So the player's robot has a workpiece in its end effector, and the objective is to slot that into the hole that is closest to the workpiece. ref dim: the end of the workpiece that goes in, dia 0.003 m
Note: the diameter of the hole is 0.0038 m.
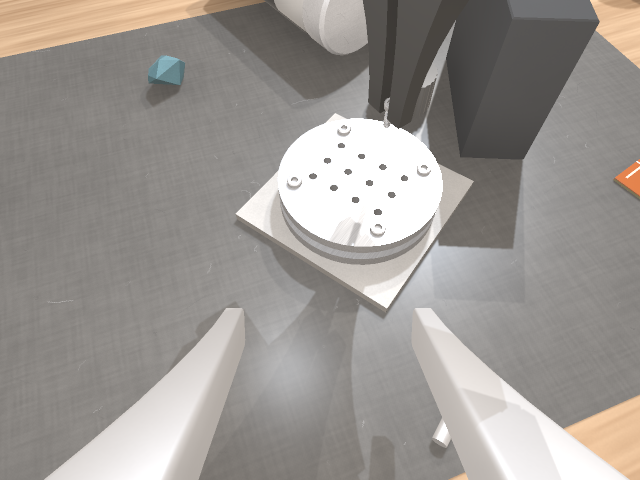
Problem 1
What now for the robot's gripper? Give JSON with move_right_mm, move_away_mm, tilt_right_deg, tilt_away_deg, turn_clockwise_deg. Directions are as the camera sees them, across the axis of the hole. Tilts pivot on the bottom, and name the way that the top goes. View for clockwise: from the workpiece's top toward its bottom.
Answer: {"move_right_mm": 1.3, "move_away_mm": 2.8, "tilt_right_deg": 0, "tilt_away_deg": 20, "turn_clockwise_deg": 0}
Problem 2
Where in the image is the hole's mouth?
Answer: [382, 167]
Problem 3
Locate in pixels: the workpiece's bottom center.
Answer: [386, 125]
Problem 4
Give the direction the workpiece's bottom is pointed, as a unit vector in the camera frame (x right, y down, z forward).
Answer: [0.06, 0.22, 0.97]
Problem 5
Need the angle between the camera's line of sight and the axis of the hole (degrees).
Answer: 42°
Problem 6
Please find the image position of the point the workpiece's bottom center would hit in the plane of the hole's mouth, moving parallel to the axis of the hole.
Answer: [379, 171]
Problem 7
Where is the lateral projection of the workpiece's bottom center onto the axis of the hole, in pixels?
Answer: [390, 120]
